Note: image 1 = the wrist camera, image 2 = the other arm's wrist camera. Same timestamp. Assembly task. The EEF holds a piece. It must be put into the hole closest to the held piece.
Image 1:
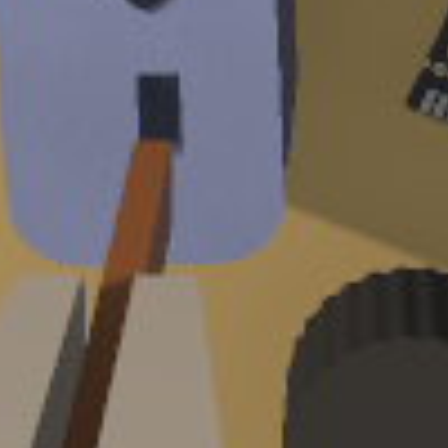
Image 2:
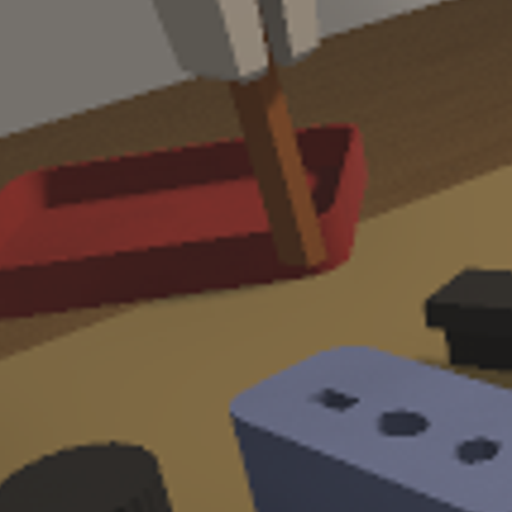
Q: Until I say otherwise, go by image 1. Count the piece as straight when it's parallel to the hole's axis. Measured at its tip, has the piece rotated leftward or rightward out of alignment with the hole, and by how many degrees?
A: Leftward, 1.9°

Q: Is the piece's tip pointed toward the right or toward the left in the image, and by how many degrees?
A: Toward the left, 1.9°

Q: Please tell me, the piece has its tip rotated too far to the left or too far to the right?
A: Too far to the left.

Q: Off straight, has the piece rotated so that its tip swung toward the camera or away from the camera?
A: Toward the camera

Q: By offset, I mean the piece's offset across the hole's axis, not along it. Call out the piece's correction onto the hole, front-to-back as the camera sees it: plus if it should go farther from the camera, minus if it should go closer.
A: +4.1 mm

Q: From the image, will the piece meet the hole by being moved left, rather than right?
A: Yes

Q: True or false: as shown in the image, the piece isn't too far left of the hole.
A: True
